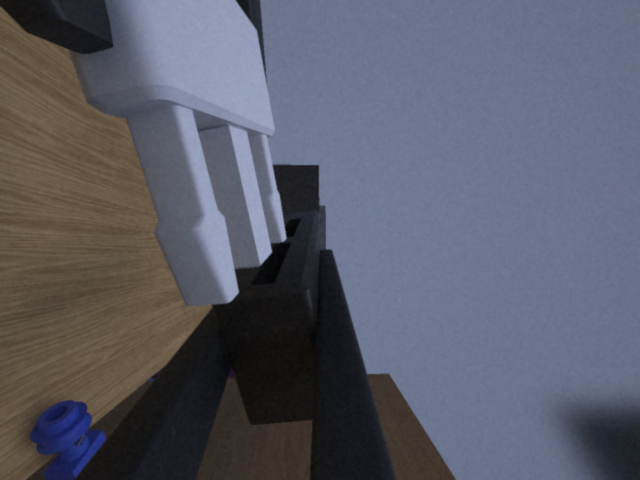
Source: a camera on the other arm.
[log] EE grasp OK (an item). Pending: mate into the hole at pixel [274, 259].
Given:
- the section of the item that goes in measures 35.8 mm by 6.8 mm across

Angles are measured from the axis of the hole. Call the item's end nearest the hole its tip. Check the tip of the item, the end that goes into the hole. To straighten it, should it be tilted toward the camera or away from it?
Away from it
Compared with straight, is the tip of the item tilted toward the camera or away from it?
The tip is tilted 2° toward the camera.
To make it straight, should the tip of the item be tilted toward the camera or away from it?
The tip should be tilted 2° away from the camera.
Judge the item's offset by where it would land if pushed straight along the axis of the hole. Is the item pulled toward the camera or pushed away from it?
pulled
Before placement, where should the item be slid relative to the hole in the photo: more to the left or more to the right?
It should be slid more to the right.
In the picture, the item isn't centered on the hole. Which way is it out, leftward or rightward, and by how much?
Leftward, 6 mm
